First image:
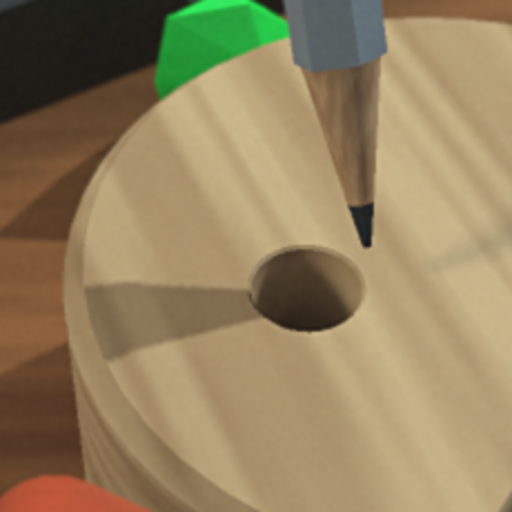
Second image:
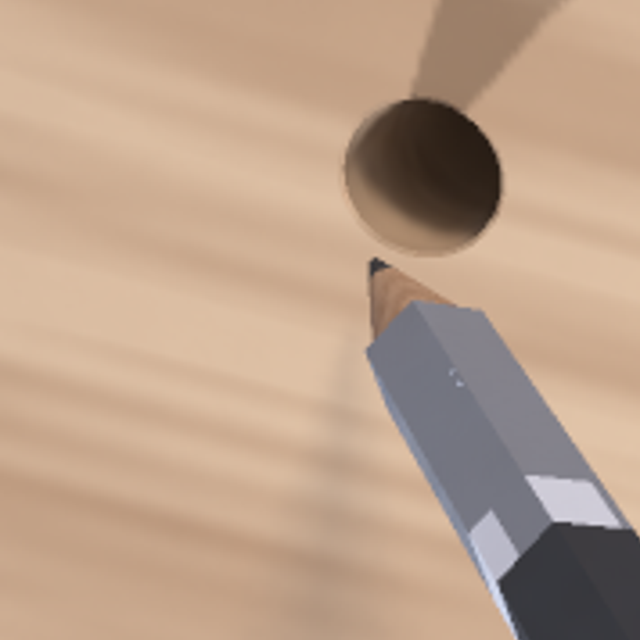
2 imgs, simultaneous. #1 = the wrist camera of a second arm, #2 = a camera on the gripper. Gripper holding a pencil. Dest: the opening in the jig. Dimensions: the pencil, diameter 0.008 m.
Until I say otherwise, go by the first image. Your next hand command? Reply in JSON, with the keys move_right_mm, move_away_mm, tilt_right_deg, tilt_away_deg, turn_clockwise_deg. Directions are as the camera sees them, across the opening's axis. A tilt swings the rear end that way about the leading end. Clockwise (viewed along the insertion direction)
{"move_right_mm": -5.1, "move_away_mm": -1.9, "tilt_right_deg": 12, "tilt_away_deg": -26, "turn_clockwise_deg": 0}

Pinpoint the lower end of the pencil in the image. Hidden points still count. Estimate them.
(367, 246)

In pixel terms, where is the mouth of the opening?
(306, 287)

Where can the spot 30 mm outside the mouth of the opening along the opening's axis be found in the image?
(320, 22)

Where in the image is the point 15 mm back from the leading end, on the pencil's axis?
(343, 83)

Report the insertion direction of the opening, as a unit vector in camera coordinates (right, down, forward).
[0.04, 0.66, 0.75]

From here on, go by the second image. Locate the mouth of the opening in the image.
(421, 177)

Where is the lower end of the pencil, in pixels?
(375, 264)

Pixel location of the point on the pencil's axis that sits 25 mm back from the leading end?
(465, 409)

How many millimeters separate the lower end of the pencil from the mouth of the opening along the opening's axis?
4 mm

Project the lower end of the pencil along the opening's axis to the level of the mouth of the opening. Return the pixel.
(392, 252)

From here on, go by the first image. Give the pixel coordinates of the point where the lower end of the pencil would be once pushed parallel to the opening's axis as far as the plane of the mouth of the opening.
(364, 276)
